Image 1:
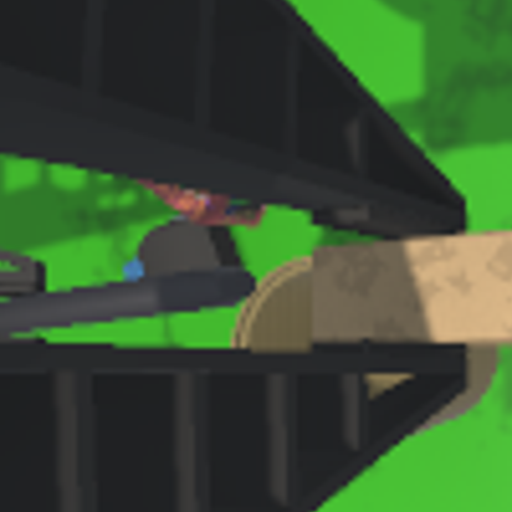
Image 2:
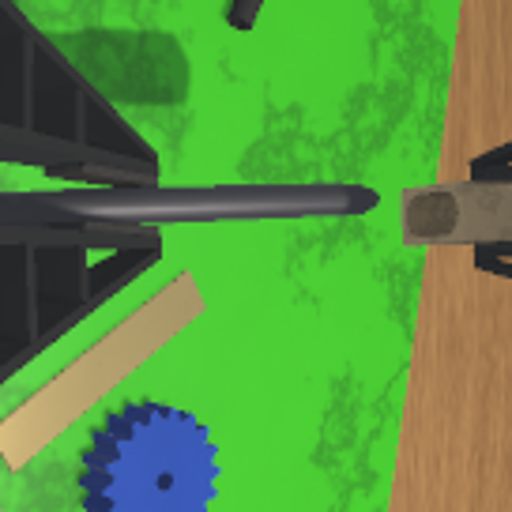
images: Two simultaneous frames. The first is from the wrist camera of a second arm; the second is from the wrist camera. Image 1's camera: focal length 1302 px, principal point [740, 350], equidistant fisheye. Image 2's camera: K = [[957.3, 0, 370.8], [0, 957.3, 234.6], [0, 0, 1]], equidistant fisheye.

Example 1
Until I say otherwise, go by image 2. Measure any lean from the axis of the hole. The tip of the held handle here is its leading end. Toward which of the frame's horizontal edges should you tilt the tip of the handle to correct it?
Toward the bottom edge
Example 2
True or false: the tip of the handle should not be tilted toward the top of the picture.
True
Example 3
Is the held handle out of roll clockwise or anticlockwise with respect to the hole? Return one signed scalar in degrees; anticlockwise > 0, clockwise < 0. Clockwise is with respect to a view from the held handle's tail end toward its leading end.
-8
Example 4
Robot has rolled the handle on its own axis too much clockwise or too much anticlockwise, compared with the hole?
clockwise
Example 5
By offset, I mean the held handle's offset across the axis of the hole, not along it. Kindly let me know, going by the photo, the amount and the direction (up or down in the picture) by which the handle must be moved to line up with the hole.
Down, 2.8 mm
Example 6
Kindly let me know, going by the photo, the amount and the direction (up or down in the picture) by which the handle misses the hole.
Up, 2.8 mm
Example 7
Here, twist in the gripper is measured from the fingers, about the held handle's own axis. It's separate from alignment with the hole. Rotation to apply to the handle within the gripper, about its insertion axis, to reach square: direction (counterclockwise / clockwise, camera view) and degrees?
counterclockwise, 8°
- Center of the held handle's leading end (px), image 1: [237, 285]
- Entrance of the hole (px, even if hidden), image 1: [361, 300]
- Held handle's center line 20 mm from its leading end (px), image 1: [127, 299]
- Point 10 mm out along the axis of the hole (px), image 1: [296, 304]
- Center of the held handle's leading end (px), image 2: [366, 198]
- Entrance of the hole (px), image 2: [431, 214]
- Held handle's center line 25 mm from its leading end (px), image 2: [239, 202]
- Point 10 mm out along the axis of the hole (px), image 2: [388, 214]
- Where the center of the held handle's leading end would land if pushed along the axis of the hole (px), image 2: [441, 199]
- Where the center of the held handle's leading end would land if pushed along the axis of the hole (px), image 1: [345, 276]
